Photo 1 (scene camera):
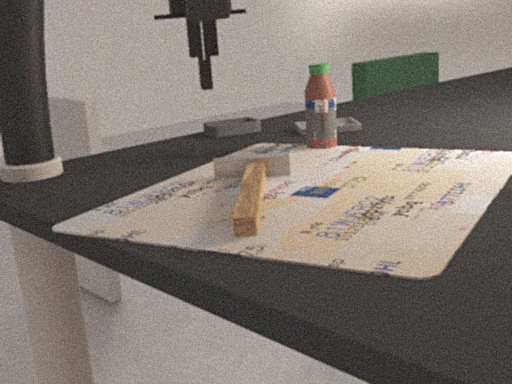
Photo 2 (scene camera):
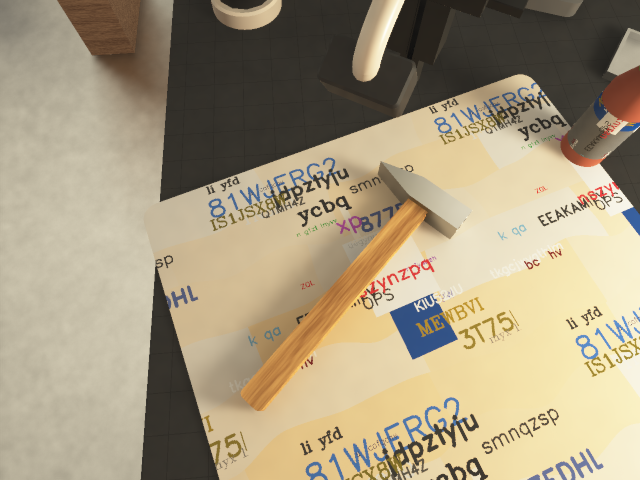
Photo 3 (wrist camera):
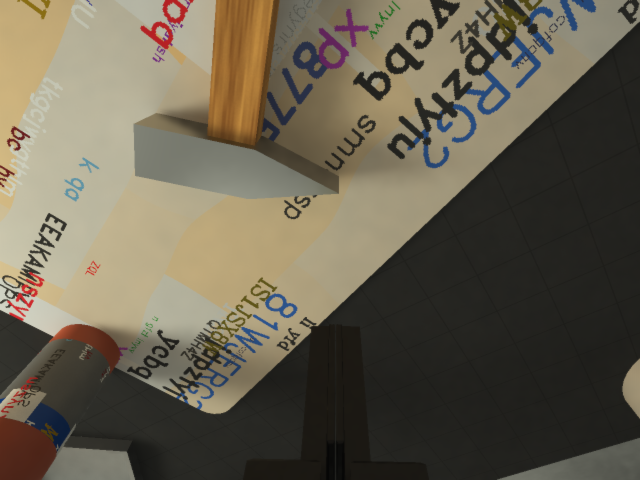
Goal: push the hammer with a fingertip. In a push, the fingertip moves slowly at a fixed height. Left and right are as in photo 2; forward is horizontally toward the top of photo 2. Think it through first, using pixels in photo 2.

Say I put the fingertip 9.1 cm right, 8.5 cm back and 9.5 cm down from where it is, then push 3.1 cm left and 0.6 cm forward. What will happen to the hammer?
Center of mass: [416, 213]
Path: [487, 225] to [454, 219]
Looking along the push, its line passes 0.4 cm left of the center of mass.
That leaves almost no lever to turn it.
Answer: It slides along with almost no turn.
